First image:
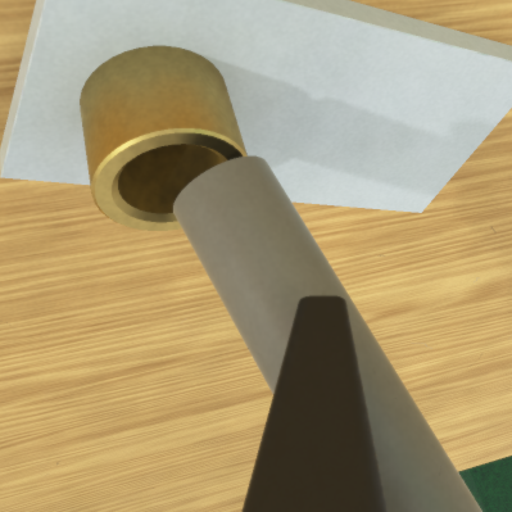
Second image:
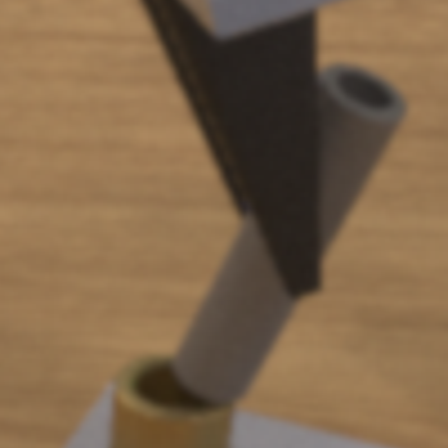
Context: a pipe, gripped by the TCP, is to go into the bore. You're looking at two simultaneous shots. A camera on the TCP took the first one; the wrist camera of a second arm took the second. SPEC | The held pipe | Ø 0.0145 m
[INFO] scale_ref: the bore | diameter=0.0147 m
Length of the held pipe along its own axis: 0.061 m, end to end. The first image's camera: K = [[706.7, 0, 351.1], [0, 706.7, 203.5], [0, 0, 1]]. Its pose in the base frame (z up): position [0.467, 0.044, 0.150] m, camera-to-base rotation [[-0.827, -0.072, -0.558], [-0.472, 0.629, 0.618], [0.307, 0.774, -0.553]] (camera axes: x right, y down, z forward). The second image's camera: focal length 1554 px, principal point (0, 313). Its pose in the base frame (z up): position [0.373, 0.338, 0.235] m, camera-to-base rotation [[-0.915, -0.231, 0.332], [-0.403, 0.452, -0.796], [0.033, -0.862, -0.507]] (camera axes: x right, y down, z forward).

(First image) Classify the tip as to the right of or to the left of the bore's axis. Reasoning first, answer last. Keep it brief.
Tip at (221, 189), bore at (174, 185)
Gap along the axis ≈ 2.4 mm
Pushed straight in, it lands at (218, 175)
Its miss has a component of 45.0 px right
Scale that way ≈ 7.36 px/mm
Offset = 45.0 / 7.36 = 6.1 mm
Answer: right
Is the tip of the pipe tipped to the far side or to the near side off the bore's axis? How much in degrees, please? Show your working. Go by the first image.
If it were straight, the pipe would be seen about 52° from end-on
It's seen about 65° from end-on
Its back end leans 65 - 52 = 13° to the far side, so its tip points to the near side
Answer: 13° to the near side
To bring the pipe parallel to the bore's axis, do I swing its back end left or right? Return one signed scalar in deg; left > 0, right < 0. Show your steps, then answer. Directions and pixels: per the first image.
Tip at (221, 189)
30 mm back along its center line: (332, 379)
If it were straight, that would be at (275, 389)
The difference has a component of 61.6 px right
At about 8.42 px/mm, that's 61.6 / 8.42 = 7.3 mm
Its back end leans asin(7.3 / 30) = 14° that way, so its tip points left
Answer: 14
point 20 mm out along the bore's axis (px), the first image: (201, 309)
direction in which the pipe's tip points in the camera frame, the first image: [-0.52, -0.80, 0.31]
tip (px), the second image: (211, 372)
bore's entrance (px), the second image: (175, 384)
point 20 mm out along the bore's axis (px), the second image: (186, 285)
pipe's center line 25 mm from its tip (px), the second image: (268, 267)
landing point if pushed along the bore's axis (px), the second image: (210, 384)
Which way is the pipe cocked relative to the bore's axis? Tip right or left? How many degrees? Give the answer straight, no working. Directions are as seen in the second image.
17° left
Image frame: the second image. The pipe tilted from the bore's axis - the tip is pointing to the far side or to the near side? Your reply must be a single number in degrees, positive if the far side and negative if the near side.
8
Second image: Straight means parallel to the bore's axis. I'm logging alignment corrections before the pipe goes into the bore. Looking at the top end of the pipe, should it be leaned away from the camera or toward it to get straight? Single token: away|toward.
away
